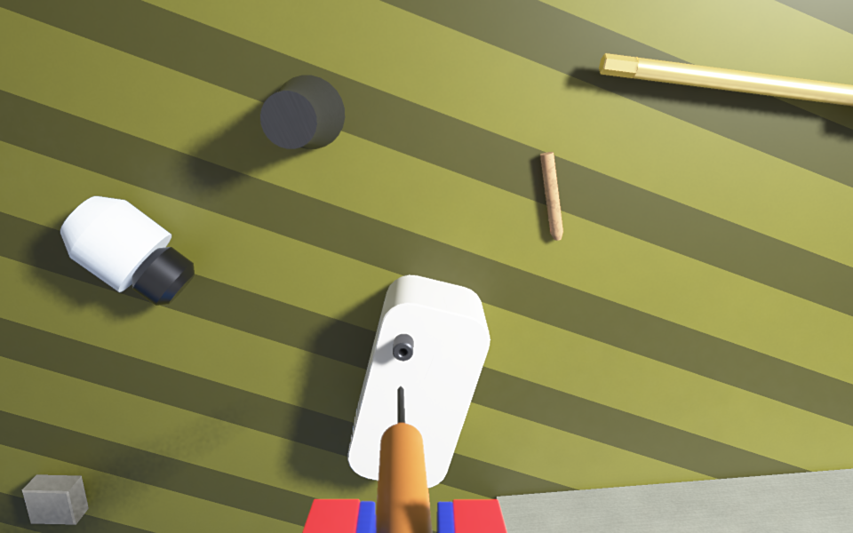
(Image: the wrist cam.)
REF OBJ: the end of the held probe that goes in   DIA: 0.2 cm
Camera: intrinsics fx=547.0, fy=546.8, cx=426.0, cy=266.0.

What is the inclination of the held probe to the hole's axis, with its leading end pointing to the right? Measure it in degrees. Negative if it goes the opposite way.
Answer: -2

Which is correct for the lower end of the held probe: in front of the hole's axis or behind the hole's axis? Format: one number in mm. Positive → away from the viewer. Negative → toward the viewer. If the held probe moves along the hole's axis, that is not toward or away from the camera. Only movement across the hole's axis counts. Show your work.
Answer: Leading end at (400, 386), hole at (403, 352)
Gap along the axis ≈ 19.2 mm
Pushed straight in, it lands at (403, 352)
Its miss has a component of 0.3 px toward the viewer
Scale that way ≈ 2.87 px/mm
Offset = 0.3 / 2.87 = 0.1 mm
Answer: -0.1

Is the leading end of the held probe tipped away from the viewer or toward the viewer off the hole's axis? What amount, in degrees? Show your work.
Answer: If it were straight, the held probe would be seen about 32° from end-on
It's seen about 22° from end-on
Its tail end leans 32 - 22 = 10° toward the viewer, so its leading end points away from the viewer
Answer: 10 degrees away
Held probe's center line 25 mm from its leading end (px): (401, 427)
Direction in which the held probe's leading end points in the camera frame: [-0.05, -0.17, 0.98]
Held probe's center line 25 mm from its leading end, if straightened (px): (396, 444)
